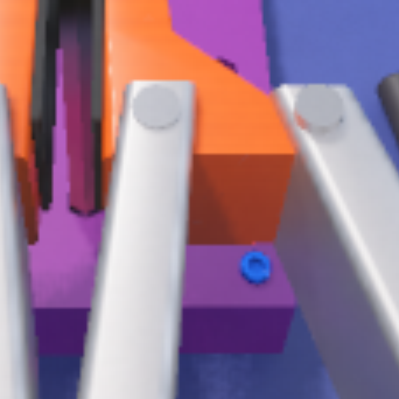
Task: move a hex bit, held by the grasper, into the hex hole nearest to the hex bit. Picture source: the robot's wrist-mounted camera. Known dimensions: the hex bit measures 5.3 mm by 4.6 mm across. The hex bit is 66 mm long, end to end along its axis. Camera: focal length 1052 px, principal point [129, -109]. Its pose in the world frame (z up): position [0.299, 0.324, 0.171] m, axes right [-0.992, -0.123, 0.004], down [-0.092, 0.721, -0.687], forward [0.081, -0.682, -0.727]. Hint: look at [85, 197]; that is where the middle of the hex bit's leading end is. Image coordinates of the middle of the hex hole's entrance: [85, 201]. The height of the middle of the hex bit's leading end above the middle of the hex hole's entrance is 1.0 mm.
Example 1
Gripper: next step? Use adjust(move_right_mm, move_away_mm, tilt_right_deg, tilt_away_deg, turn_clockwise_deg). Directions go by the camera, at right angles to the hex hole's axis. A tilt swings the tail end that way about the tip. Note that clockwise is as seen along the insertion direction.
adjust(0.0, 0.0, 0, 0, 0)

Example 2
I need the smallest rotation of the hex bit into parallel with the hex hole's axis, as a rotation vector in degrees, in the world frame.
[0, 0, 0]

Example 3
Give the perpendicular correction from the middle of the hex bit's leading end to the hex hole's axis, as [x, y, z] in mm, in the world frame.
[0.0, 0.0, 0.0]
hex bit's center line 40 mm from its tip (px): [79, 49]
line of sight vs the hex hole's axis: 27°
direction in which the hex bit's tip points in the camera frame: [-0.01, 0.69, 0.73]
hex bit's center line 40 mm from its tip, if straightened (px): [77, 49]
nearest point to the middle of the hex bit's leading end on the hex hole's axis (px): [85, 198]
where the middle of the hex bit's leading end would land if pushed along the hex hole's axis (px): [85, 200]
